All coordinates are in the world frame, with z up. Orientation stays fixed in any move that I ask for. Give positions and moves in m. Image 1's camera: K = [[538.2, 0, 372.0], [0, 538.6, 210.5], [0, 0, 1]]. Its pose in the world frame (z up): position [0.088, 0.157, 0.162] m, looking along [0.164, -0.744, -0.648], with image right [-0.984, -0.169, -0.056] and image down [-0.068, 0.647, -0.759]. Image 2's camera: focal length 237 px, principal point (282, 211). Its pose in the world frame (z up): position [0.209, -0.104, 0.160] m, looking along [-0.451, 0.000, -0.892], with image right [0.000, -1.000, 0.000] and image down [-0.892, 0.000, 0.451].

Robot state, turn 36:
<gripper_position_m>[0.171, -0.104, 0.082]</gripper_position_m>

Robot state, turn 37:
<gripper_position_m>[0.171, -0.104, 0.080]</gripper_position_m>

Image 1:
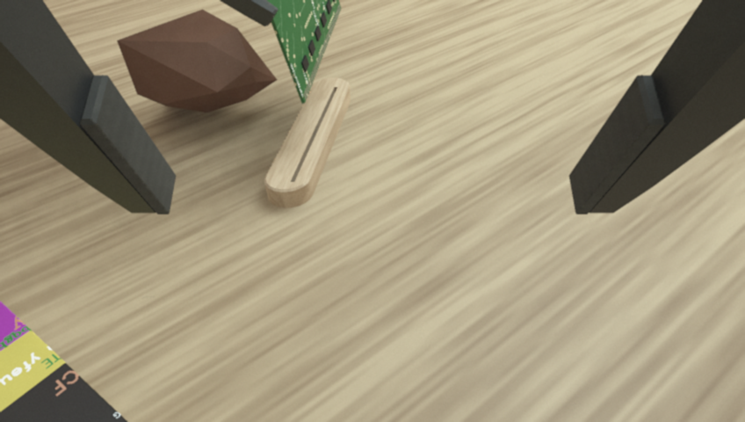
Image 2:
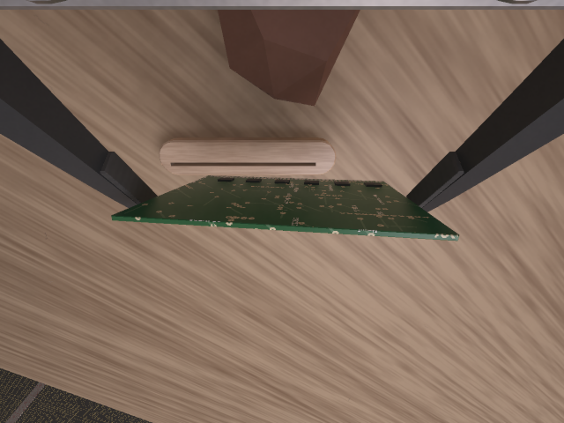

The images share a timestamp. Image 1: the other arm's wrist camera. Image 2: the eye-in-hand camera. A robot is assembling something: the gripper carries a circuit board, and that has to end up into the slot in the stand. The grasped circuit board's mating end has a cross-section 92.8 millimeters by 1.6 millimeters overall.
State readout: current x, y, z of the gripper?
[0.171, -0.104, 0.080]
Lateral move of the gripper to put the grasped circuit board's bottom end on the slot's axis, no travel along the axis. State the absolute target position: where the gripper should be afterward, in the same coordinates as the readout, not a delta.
[0.171, -0.074, 0.080]
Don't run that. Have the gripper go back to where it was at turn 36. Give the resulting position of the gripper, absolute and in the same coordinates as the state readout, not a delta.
[0.171, -0.104, 0.082]
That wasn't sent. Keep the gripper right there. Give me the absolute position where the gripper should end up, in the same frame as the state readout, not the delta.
[0.171, -0.104, 0.080]
